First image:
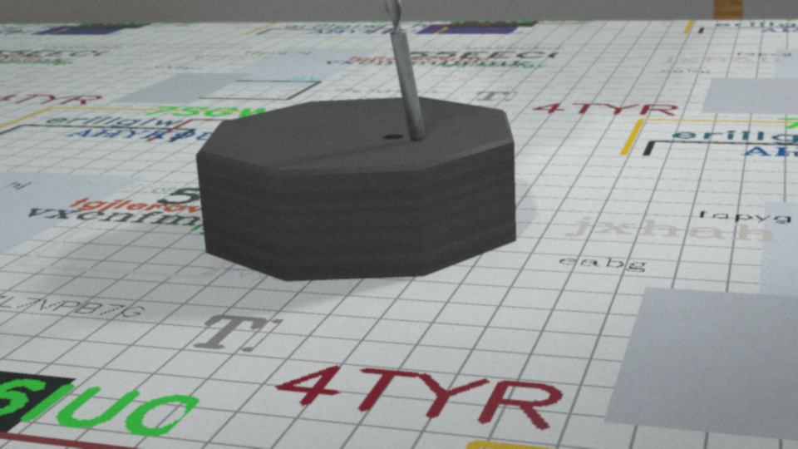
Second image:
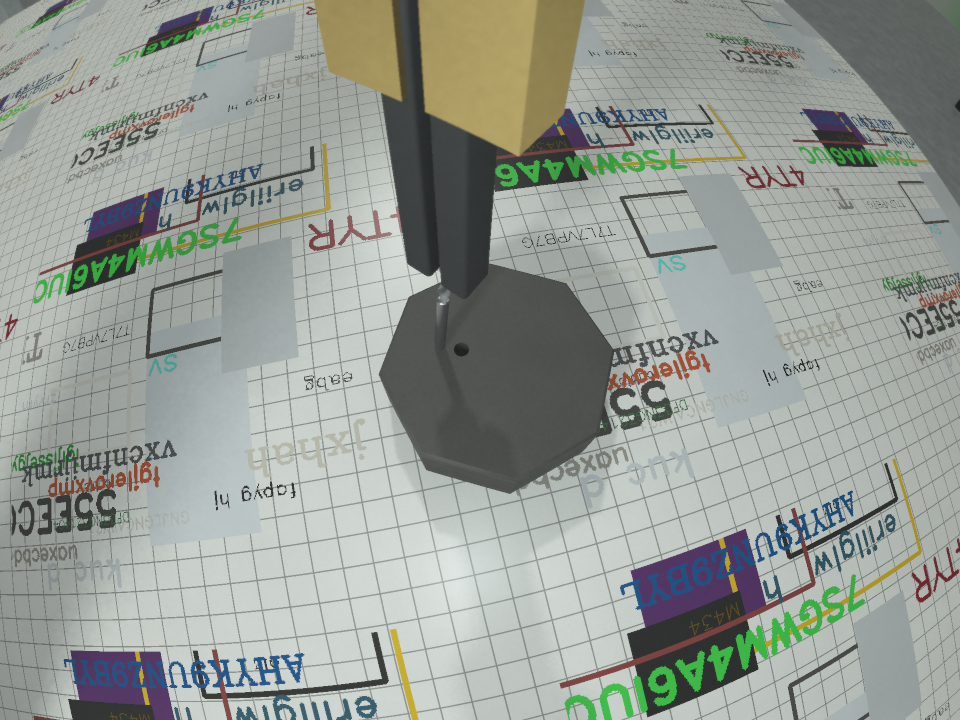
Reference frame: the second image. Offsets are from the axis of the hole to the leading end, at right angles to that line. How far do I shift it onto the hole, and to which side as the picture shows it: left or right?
7 mm to the right
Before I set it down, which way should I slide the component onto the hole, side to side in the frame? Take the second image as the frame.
Right
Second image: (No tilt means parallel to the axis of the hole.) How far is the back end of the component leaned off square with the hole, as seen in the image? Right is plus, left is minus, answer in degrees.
5°
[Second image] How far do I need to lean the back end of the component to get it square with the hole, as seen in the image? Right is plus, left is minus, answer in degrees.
-5°
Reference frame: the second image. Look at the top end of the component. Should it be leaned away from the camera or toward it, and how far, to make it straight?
Toward the camera, 7 degrees
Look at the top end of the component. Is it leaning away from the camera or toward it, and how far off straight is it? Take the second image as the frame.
Away from the camera, 7 degrees
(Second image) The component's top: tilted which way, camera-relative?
Away from the camera.
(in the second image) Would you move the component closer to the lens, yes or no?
Yes
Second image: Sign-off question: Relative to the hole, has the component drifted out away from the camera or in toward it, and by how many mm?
Out away from the camera, 1 mm
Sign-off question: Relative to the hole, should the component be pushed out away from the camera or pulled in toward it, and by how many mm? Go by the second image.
In toward the camera, 1 mm
